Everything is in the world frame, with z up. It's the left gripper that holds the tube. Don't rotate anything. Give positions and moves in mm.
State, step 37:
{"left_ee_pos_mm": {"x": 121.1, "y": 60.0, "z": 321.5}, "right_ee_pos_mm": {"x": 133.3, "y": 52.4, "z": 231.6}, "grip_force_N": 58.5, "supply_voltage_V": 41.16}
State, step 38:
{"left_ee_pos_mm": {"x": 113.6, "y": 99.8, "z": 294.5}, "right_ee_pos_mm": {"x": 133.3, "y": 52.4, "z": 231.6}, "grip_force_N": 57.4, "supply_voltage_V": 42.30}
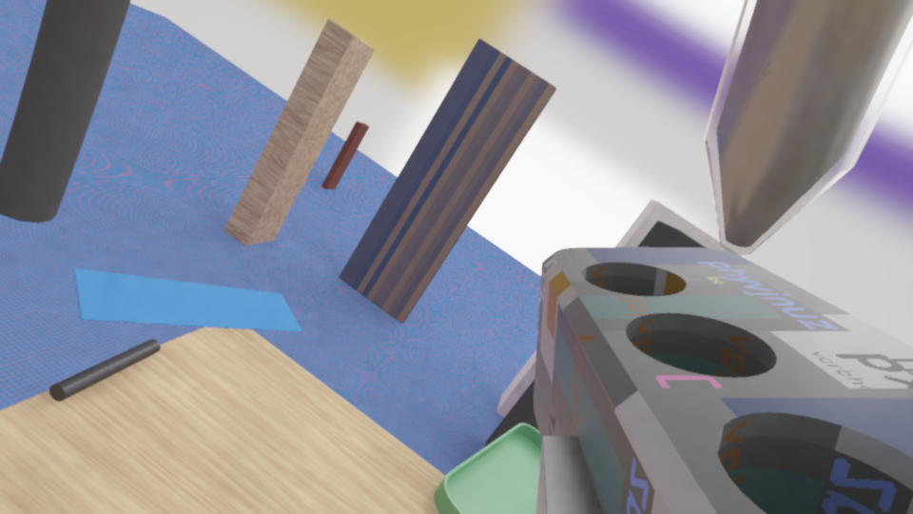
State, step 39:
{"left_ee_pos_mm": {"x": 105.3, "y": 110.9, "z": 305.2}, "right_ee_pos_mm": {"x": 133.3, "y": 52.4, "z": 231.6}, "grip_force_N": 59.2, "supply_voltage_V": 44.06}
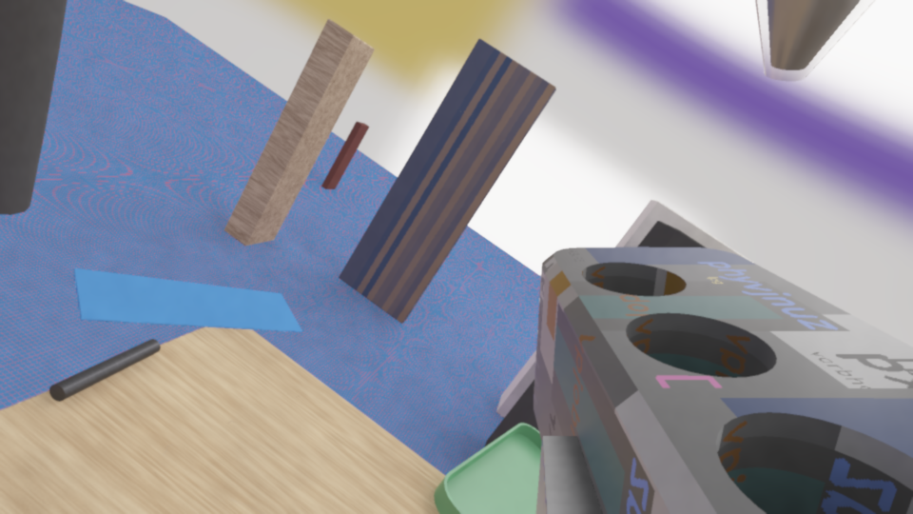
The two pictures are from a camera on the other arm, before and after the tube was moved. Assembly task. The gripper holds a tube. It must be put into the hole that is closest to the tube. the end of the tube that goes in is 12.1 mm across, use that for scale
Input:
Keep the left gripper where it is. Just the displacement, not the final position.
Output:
{"x": 0.0, "y": 0.0, "z": 0.0}
